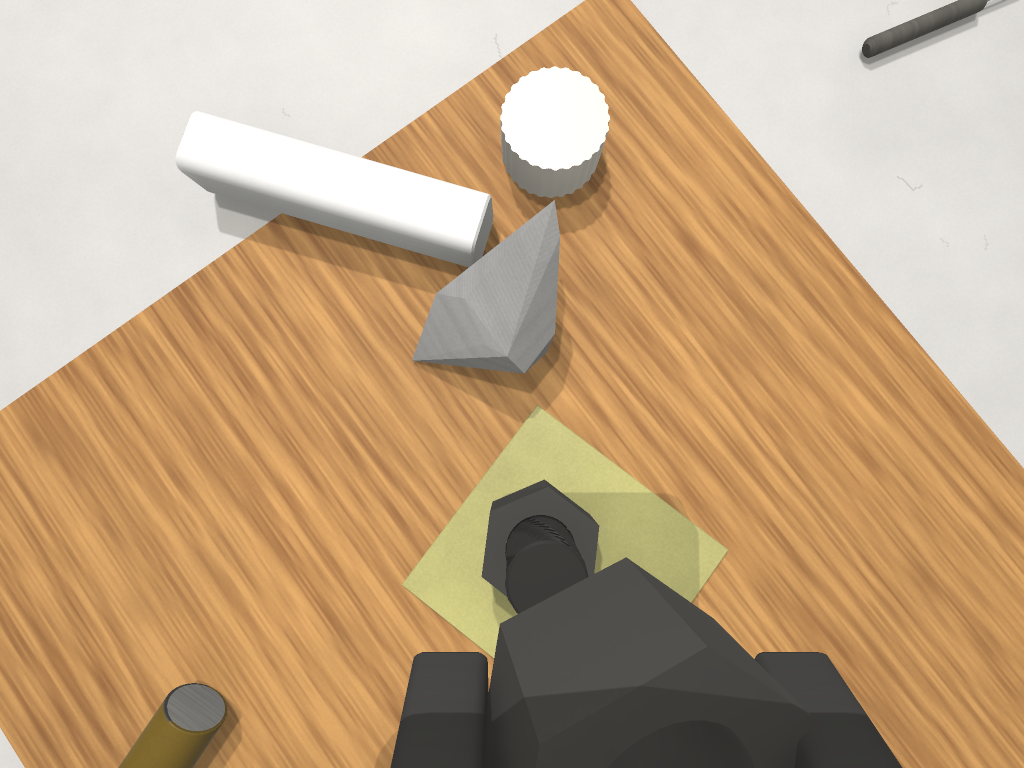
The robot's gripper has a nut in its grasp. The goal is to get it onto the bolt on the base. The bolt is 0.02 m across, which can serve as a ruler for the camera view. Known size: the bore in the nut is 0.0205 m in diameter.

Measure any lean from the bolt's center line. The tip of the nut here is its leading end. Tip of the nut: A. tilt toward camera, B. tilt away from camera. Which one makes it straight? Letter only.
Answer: B
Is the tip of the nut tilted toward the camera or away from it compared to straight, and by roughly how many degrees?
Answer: Toward the camera, 18°
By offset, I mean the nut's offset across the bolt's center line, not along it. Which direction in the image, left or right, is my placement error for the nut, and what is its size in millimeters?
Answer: Right, 4 mm
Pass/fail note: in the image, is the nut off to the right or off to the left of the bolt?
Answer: Off to the right
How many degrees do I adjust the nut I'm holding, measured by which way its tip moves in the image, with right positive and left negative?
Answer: 10°
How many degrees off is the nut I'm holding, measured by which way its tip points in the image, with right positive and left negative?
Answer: -10°
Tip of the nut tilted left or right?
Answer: Left
